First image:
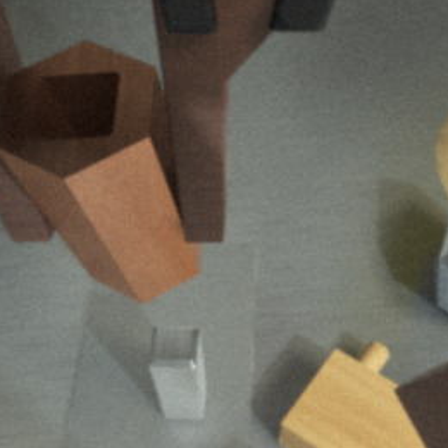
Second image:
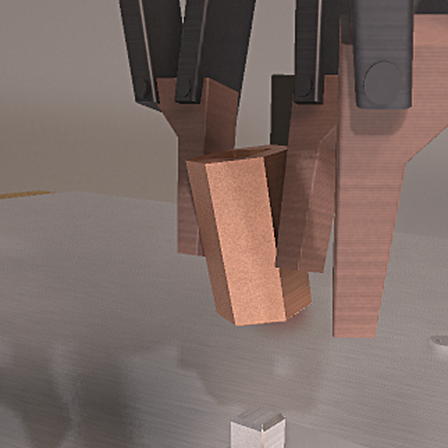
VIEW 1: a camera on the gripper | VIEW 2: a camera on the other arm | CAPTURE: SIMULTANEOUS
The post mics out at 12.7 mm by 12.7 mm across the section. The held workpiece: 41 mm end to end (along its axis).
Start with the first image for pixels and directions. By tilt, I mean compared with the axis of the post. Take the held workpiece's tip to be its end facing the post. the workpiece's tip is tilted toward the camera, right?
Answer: no

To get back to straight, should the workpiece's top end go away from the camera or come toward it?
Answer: Away

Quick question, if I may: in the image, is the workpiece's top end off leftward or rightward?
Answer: It is off 8° leftward.

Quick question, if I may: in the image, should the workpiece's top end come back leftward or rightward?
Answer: It should come back 8° rightward.

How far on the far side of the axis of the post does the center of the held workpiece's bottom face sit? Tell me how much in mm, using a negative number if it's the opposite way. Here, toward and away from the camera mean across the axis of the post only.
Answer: 7

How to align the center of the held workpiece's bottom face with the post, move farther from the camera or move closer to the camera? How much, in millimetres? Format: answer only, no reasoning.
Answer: Closer, 7 mm
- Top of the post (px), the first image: (173, 344)
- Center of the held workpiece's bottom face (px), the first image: (148, 248)
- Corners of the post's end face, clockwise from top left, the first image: (155, 326), (194, 327), (191, 361), (151, 360)
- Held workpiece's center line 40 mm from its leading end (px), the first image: (78, 110)
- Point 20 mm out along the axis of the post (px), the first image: (164, 300)
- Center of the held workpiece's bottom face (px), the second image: (264, 308)
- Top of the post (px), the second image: (258, 415)
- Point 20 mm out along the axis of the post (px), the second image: (259, 353)
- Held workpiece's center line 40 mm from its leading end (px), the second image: (240, 157)
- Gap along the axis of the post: 31 mm
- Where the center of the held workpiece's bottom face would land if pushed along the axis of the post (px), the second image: (262, 406)
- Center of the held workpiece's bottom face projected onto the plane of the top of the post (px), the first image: (165, 324)

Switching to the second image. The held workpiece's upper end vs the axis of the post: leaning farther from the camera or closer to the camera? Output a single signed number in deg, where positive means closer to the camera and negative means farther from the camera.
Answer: 3

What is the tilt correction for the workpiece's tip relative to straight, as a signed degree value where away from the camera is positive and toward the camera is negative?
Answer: -3°

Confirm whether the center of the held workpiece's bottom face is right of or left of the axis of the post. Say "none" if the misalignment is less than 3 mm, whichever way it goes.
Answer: none
